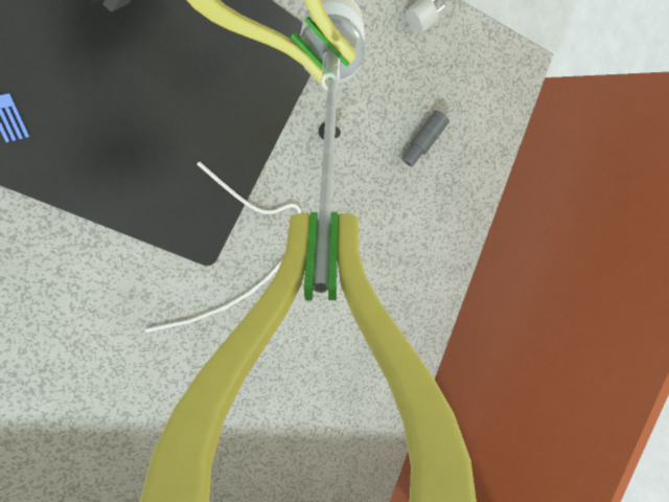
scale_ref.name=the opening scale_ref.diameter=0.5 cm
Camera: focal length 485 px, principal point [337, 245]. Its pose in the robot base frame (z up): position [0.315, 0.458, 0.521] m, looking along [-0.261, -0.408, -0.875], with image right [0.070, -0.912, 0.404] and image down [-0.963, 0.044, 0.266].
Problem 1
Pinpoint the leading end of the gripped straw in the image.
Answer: [332, 82]
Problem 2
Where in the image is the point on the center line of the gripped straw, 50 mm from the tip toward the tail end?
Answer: [329, 131]
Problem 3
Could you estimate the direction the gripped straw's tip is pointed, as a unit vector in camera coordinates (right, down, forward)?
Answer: [0.01, -0.66, 0.75]
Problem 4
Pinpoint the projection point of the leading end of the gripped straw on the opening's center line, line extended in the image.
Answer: [329, 92]
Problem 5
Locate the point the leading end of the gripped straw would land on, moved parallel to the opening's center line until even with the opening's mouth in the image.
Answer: [333, 73]
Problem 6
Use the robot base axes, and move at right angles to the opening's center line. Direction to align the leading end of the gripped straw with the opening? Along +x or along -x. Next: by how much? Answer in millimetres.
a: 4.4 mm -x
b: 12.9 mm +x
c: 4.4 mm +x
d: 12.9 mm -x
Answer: a
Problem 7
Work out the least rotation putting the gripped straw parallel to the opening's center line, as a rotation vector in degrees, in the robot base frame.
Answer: [0, -2, 1]
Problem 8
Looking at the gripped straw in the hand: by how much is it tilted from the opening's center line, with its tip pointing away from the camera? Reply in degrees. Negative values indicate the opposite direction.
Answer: +2
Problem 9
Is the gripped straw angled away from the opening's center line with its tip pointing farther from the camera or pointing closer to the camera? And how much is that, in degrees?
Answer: Farther, 2°
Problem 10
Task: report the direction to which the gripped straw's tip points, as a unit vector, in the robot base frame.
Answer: [0.44, -0.35, -0.83]
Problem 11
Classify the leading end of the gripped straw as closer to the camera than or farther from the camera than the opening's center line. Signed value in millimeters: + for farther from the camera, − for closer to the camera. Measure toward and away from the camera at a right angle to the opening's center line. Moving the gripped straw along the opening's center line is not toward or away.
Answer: -5.0
